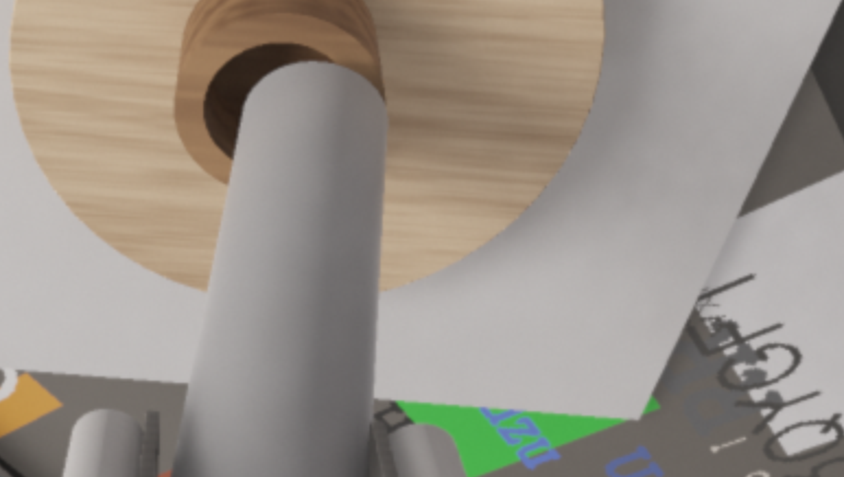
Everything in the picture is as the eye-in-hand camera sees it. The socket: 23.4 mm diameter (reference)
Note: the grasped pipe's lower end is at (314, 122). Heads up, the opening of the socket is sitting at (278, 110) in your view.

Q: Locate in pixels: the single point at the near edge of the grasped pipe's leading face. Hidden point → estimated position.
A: (312, 61)
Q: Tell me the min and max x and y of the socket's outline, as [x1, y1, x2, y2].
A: [203, 42, 354, 172]
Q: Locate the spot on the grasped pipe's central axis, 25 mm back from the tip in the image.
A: (300, 232)
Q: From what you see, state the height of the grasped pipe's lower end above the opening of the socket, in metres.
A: 0.0016 m
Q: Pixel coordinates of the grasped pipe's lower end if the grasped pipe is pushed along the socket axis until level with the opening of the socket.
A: (314, 117)
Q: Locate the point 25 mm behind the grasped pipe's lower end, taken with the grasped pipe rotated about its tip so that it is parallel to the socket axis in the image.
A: (319, 220)
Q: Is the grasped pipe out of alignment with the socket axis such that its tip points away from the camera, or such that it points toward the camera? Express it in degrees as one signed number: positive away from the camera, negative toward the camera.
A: -4.8
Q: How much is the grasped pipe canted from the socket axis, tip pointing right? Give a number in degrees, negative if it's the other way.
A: 5.9
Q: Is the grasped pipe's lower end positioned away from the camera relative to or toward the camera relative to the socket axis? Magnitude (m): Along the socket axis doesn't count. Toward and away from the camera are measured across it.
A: Away, 0.0015 m
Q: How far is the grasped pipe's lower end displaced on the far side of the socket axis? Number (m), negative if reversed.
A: 0.0015
